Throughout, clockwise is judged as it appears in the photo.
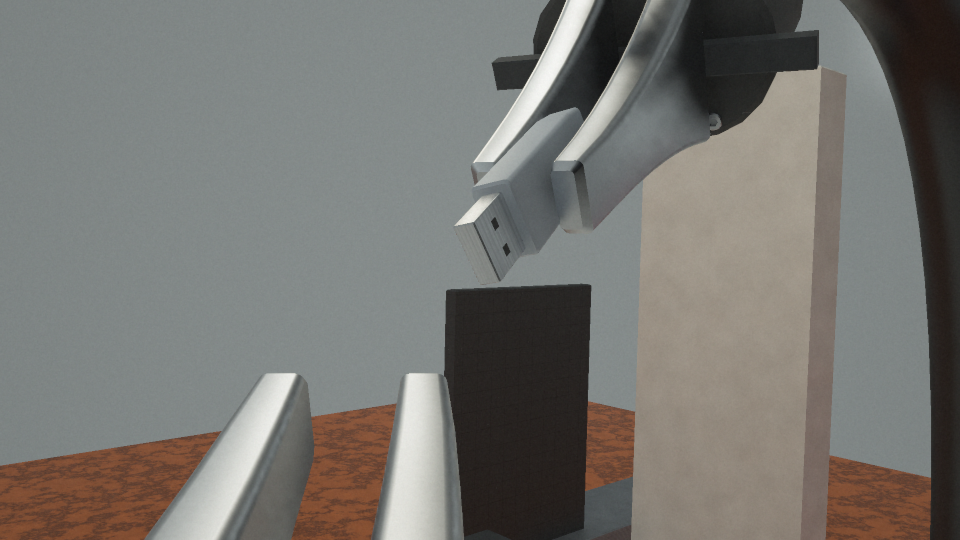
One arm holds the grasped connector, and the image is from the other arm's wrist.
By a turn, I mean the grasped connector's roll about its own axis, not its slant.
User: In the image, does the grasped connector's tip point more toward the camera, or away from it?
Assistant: Toward
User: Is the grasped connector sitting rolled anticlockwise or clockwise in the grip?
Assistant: Anticlockwise
